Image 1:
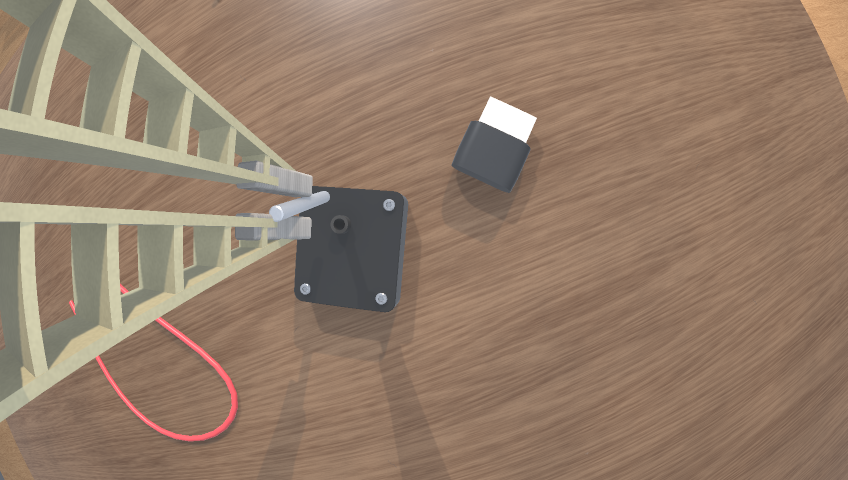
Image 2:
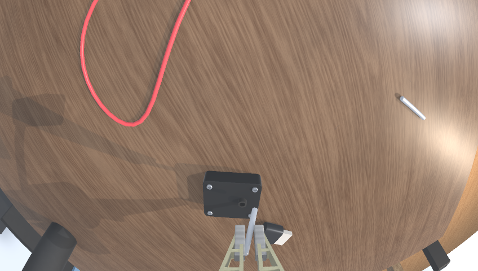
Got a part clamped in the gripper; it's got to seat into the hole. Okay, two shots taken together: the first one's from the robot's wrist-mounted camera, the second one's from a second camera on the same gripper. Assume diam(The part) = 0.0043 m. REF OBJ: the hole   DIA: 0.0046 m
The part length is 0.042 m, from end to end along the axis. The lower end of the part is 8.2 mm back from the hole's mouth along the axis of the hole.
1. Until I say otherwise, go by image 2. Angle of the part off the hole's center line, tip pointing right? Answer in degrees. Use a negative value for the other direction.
11
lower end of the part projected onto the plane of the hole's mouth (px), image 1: [331, 198]
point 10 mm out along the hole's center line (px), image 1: [330, 223]
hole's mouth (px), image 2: [242, 204]
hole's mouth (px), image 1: [339, 224]
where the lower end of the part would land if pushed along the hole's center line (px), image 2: [254, 201]
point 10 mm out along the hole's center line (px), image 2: [242, 213]
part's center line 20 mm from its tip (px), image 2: [250, 229]
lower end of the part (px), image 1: [324, 196]
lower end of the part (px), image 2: [254, 209]
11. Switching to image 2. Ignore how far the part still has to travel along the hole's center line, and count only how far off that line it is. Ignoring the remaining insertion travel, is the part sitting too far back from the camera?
No.
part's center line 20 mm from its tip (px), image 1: [304, 203]
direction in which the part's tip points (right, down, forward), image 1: [0.05, -0.21, 0.98]
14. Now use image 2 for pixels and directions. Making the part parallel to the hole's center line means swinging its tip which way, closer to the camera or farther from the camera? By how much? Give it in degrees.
1 degree farther
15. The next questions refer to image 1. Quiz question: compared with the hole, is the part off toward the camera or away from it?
Away from it
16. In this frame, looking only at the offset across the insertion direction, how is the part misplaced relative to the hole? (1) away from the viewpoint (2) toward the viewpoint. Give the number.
1
